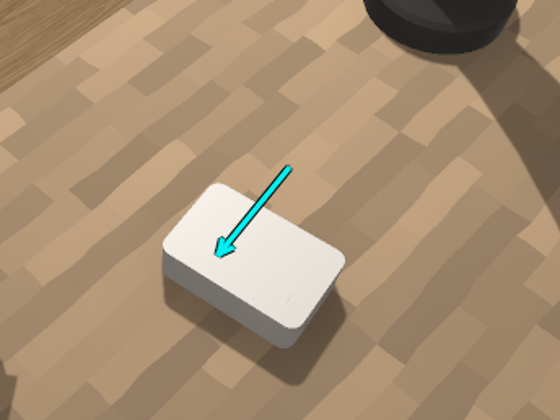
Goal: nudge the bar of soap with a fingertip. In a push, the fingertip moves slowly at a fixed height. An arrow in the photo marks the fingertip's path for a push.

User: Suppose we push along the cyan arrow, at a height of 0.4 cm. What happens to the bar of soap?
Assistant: It slides, and turns counterclockwise by about 30° (seen from above).
